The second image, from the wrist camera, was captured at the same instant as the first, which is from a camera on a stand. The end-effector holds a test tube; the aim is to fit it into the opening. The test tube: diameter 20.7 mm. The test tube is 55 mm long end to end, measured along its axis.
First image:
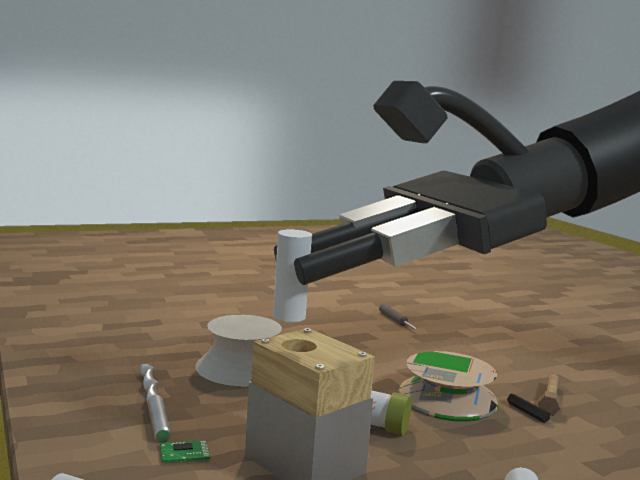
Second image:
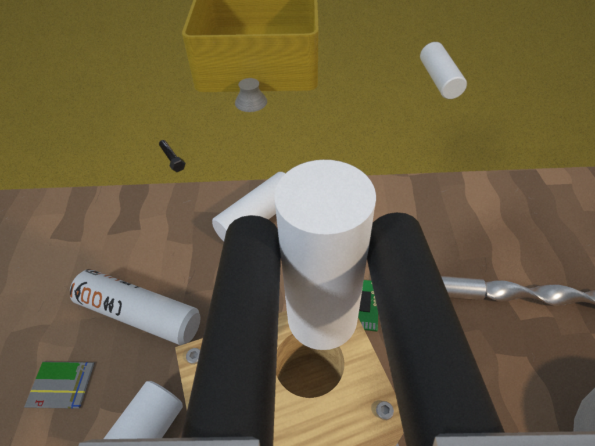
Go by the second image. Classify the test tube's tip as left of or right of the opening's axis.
right
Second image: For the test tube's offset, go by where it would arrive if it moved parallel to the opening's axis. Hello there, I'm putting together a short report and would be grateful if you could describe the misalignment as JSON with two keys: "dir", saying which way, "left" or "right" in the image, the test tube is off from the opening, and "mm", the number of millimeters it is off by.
{"dir": "right", "mm": 3.8}
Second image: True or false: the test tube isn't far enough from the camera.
False
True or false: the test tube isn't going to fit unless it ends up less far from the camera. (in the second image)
True
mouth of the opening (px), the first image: (299, 345)
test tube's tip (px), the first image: (289, 317)
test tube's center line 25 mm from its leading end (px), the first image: (291, 279)
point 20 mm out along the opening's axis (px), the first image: (301, 315)
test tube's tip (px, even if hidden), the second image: (322, 318)
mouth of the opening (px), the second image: (309, 362)
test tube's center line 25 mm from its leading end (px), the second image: (323, 273)
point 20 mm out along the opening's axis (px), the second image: (309, 335)
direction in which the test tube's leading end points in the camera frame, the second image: [0.03, 0.63, 0.77]
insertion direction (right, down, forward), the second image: [0.02, 0.63, 0.77]
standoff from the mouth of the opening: 17.6 mm
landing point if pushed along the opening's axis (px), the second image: (321, 343)
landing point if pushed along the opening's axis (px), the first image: (287, 344)
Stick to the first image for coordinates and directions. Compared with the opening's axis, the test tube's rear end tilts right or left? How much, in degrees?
0 degrees
